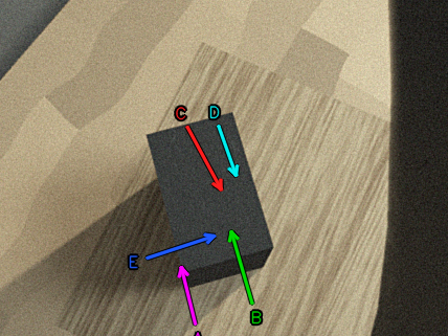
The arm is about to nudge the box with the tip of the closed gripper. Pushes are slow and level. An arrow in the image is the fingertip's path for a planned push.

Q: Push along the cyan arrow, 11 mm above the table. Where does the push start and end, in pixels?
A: From [218, 126] to [236, 175]

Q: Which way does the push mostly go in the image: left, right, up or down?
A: down

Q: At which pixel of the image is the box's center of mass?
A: [209, 206]

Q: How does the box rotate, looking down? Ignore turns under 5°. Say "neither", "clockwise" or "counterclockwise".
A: clockwise
